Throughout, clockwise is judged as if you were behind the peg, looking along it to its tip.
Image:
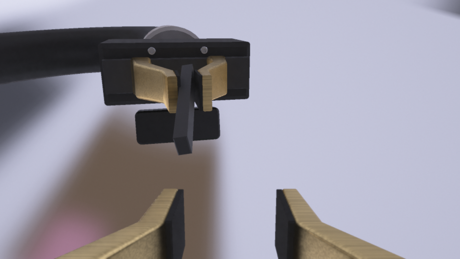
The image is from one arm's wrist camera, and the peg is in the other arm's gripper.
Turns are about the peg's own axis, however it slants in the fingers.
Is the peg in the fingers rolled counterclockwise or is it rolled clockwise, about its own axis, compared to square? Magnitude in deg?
clockwise, 13°
